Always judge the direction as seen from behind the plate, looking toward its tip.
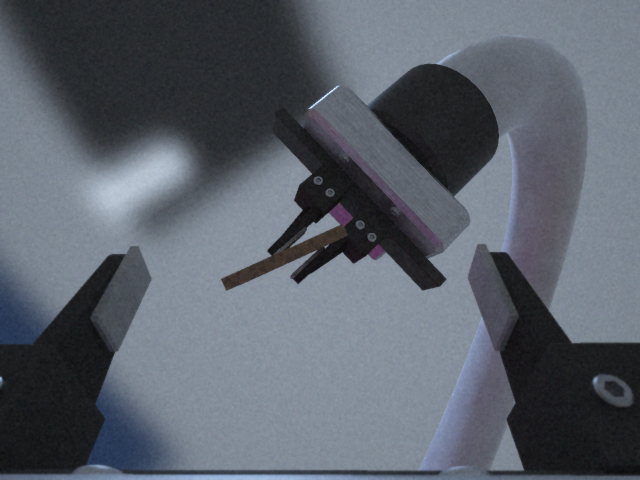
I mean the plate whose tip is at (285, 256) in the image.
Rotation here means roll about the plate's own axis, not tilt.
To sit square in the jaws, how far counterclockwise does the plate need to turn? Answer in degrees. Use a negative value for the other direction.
-18
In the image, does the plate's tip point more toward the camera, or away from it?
Toward
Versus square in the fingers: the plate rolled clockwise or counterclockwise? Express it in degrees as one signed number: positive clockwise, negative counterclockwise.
-18
